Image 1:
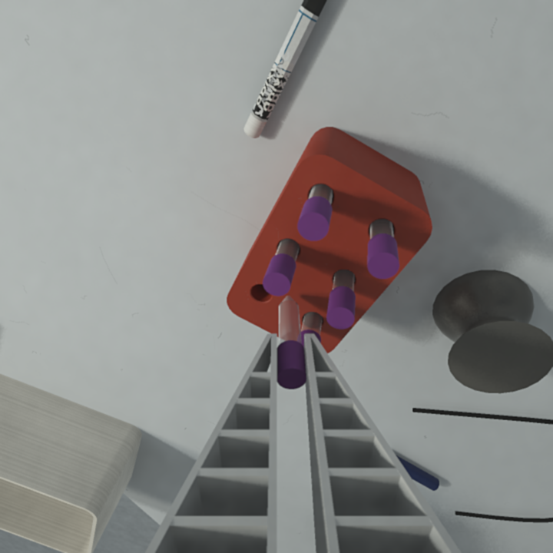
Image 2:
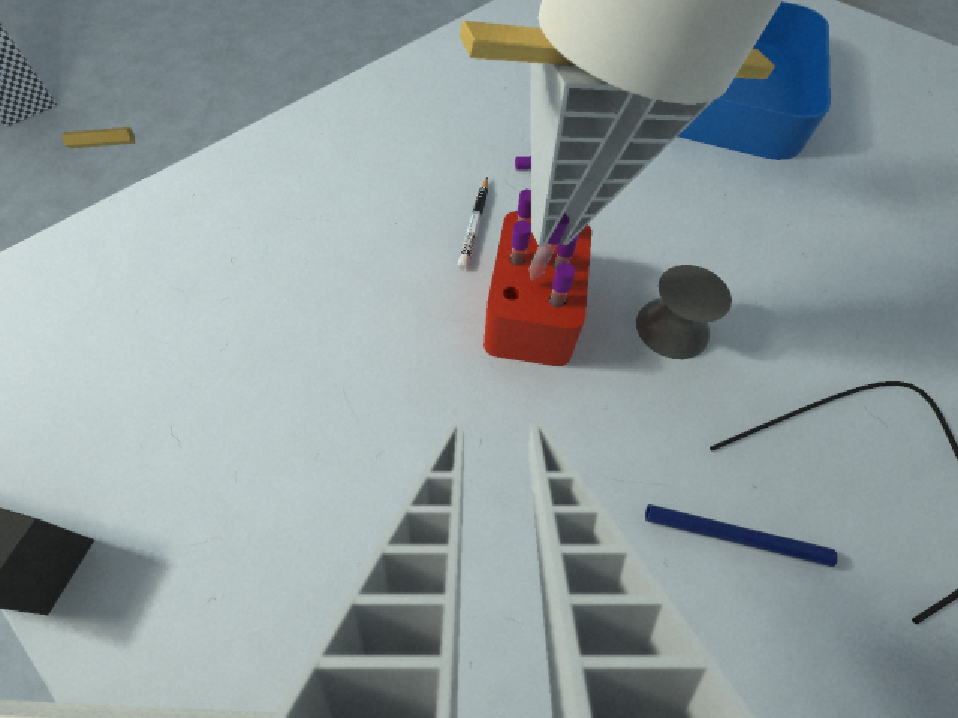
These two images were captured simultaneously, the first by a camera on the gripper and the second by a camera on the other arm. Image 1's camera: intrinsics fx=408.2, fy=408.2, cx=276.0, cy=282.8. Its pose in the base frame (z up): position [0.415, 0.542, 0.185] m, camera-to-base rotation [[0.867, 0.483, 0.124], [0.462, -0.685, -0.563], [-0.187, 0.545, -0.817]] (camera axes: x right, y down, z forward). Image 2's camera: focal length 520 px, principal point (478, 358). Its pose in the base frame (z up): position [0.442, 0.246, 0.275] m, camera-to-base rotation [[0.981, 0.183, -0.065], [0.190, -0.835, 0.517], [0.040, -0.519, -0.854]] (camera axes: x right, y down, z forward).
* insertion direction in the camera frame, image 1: [0.19, -0.55, 0.82]
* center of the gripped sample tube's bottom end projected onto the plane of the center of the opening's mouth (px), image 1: (289, 291)

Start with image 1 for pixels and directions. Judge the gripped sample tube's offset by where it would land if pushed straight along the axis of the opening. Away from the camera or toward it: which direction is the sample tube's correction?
Away from the camera.
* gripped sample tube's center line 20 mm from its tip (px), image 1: (289, 328)

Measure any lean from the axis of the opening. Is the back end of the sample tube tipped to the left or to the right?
right

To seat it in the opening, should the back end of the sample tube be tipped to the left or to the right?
left
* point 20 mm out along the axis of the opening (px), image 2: (515, 269)
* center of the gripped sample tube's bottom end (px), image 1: (288, 297)
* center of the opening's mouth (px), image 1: (261, 293)
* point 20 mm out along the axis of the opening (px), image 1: (250, 321)
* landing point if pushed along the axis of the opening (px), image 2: (531, 284)

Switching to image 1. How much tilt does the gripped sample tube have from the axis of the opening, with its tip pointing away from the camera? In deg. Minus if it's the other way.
2.9

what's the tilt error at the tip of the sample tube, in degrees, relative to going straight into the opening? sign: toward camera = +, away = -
-2.9°
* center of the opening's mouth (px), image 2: (512, 293)
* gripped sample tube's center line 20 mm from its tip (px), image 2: (543, 255)
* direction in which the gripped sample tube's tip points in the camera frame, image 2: [-0.22, 0.55, 0.80]

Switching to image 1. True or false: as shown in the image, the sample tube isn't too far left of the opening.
True

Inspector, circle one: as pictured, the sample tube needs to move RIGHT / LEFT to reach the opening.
Left
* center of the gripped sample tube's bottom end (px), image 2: (532, 280)

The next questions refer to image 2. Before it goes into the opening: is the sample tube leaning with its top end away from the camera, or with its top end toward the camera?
away

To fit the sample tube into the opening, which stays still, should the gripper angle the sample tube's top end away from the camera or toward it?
Angle the top end 5.0 degrees toward the camera.

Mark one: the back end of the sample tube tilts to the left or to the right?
right

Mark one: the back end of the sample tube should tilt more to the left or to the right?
left
